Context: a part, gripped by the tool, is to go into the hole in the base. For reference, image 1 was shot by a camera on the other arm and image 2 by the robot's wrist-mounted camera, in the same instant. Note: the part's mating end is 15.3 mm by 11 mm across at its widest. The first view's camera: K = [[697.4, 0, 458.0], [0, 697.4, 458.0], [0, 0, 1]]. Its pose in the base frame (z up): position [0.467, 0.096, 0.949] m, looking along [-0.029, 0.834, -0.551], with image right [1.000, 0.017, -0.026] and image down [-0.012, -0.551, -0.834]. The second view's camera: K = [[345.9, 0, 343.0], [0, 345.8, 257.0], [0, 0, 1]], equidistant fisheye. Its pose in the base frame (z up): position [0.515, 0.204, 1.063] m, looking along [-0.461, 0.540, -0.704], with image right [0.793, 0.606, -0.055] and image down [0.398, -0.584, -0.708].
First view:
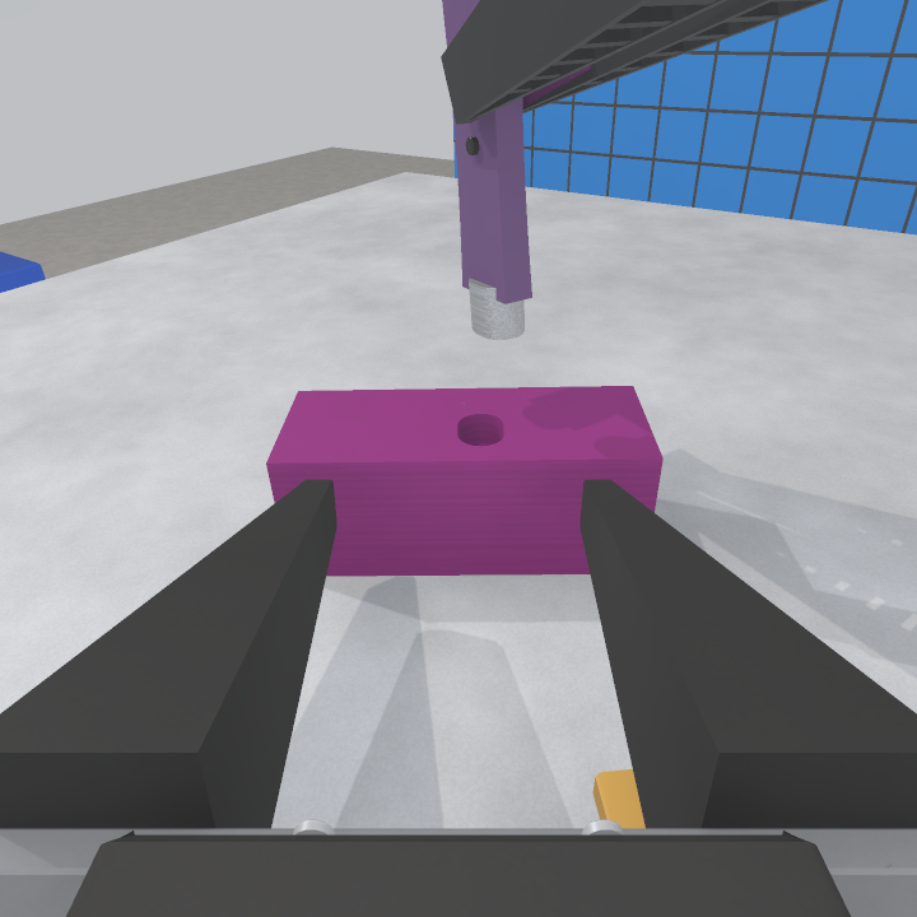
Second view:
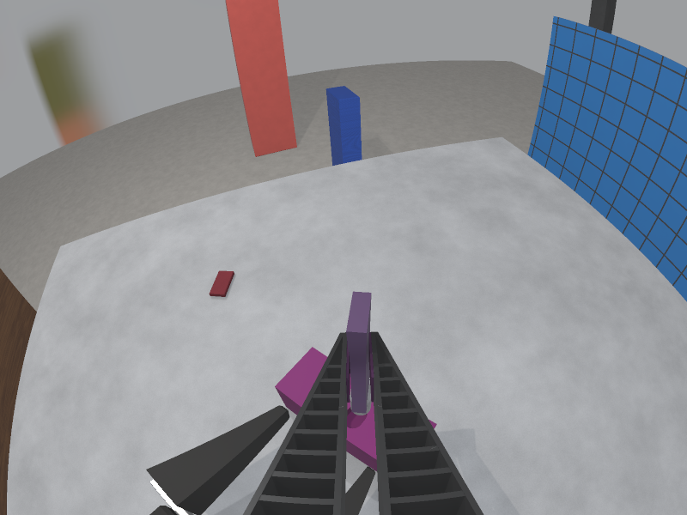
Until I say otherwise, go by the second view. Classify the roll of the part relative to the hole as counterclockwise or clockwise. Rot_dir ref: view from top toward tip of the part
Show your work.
Across its tip, its midline runs from [351, 402] to [370, 404]
Matched to the hole, that would run from [353, 399] to [368, 408]
So it's rolled about 30° counterclockwise
Answer: Counterclockwise
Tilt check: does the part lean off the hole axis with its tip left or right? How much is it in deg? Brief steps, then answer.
Tip at [361, 403]
50 mm back along its center line: [360, 353]
If it were straight, that would be at [359, 362]
The difference has a component of 1.2 px right
At about 2.31 px/mm, that's 1.2 / 2.31 = 0.5 mm
Its top leans asin(0.5 / 50) = 1° that way, so its tip points left
Answer: Left, 1°
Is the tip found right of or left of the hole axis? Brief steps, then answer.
Tip at [361, 403], hole at [354, 416]
Gap along the axis ≈ 28.2 mm
Pushed straight in, it lands at [361, 419]
Its miss has a component of 6.6 px right
Scale that way ≈ 1.61 px/mm
Offset = 6.6 / 1.61 = 4.1 mm
Answer: Right
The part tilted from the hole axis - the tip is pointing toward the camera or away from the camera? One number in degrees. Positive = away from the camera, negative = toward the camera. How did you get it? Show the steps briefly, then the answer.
Tip at [361, 403]
50 mm back along its center line: [360, 353]
If it were straight, that would be at [359, 362]
The difference has a component of 9.7 px away from the camera
At about 2.0 px/mm, that's 9.7 / 2.0 = 4.8 mm
Its top leans asin(4.8 / 50) = 6° that way, so its tip points toward the camera
Answer: -6
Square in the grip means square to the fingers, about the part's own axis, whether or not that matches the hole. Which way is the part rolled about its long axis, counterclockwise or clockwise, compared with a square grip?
Clockwise
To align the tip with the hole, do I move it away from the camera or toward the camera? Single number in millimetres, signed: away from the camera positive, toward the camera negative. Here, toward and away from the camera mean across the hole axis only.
2.3
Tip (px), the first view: [498, 330]
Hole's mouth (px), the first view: [480, 429]
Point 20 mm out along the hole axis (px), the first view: [480, 362]
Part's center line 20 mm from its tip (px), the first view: [493, 249]
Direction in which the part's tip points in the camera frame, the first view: [0.08, 0.87, 0.48]
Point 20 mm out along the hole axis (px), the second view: [354, 405]
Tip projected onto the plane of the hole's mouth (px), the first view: [497, 427]
